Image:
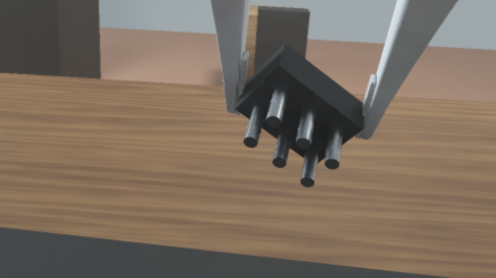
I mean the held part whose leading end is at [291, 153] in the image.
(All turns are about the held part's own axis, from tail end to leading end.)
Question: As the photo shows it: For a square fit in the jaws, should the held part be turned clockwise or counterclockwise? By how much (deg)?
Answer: 31° counterclockwise
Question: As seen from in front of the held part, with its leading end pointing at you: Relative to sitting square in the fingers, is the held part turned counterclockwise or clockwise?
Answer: clockwise
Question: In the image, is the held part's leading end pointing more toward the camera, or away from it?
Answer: toward
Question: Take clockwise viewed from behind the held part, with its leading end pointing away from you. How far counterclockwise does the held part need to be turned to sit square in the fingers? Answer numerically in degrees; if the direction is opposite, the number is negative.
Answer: -31
